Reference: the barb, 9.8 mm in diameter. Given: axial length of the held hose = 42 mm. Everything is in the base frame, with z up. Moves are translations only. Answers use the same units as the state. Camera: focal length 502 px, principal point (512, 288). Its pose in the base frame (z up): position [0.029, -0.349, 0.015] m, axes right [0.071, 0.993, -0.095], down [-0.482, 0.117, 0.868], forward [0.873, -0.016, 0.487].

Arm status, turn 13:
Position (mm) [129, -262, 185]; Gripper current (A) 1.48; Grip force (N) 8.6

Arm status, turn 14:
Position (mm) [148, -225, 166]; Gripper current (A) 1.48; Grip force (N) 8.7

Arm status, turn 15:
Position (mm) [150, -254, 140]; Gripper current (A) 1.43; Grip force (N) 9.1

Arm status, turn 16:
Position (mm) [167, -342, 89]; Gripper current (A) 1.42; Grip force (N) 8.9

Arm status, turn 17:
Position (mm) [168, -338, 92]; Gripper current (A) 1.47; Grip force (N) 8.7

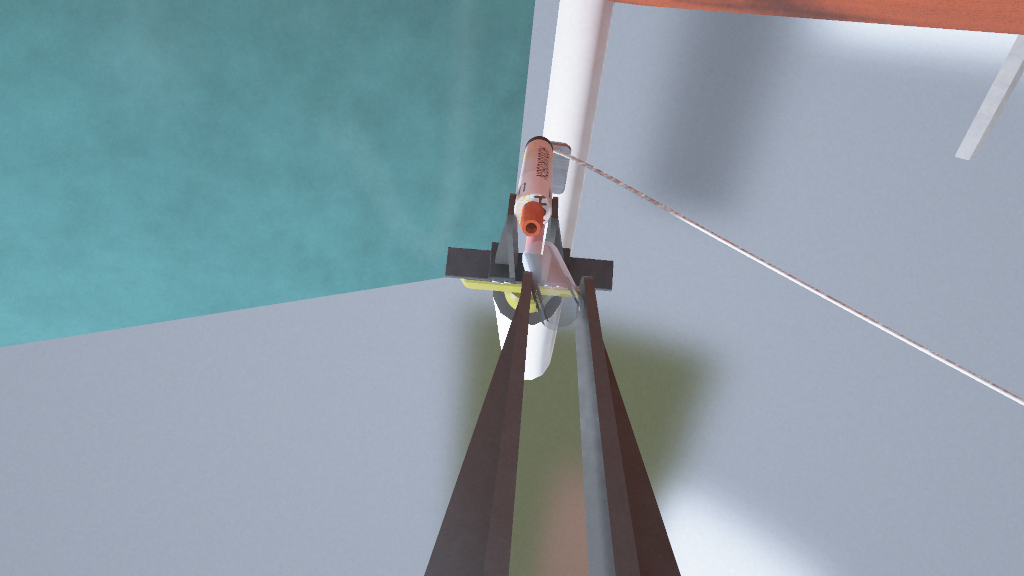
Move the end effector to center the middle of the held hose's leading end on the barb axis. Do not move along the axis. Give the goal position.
[168, -342, 96]
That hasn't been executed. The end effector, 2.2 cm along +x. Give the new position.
[190, -338, 92]
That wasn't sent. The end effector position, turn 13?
[129, -262, 185]
